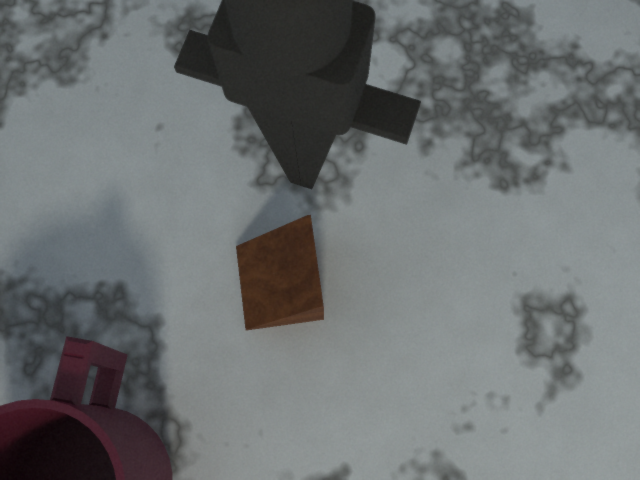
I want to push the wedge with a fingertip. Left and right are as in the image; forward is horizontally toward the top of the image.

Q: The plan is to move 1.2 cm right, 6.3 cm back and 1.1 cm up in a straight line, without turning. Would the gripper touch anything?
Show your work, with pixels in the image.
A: Path of the gripper's tip: (304, 177) to (326, 286)
Height above the table: 1.8 cm to 3.0 cm
After 2.4 cm, a finger hits the wedge at (310, 215).
Answer: Yes
